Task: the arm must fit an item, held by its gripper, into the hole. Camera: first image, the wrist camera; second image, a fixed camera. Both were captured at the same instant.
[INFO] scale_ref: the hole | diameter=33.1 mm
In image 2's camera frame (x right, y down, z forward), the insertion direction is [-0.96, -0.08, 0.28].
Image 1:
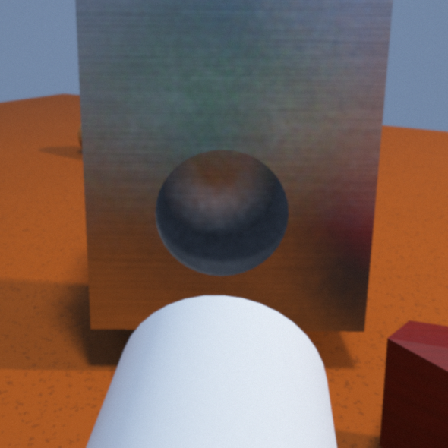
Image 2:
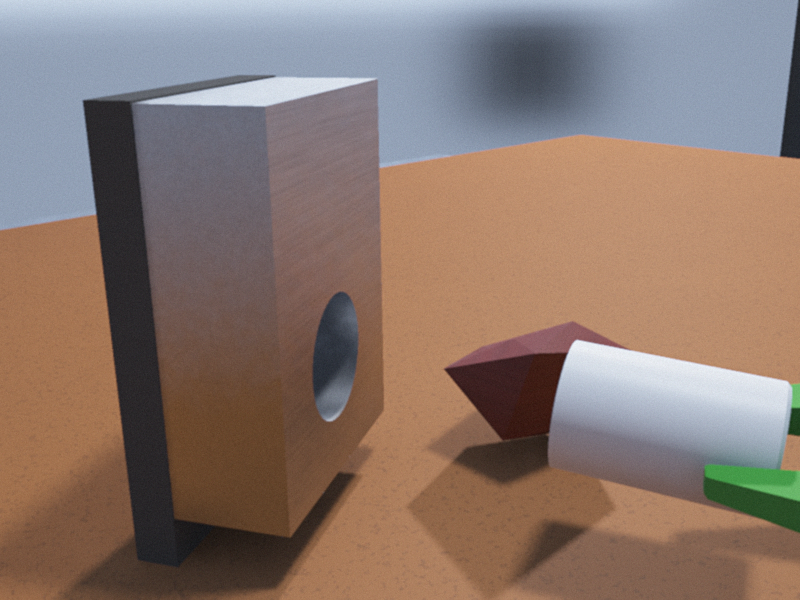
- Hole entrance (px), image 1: (221, 214)
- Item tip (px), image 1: (221, 386)
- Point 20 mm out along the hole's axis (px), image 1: (223, 246)
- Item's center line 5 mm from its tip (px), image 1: (218, 411)
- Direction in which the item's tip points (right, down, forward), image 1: [0.11, -0.31, 0.95]
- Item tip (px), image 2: (565, 403)
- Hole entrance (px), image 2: (336, 356)
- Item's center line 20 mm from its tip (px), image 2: (650, 422)
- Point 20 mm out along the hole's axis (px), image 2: (412, 363)
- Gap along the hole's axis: 58 mm
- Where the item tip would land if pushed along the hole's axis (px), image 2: (335, 378)
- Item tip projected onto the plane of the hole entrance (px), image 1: (216, 236)
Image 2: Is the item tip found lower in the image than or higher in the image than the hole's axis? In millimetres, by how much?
6 mm lower
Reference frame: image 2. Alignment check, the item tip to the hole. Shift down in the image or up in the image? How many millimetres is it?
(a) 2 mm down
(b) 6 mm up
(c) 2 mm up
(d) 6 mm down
b
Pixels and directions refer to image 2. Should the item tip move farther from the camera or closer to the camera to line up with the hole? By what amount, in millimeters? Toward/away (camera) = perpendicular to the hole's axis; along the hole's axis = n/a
1 mm closer
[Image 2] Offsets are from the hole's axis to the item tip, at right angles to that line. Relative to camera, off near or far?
Far
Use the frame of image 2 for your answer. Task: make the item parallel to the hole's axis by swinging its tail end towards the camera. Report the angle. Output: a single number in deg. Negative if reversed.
-4
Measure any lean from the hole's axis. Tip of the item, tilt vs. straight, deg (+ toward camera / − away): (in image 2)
-4°
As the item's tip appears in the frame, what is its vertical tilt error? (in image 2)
Tip tilted up
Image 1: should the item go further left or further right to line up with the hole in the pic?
further right
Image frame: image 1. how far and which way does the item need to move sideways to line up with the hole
2 mm right
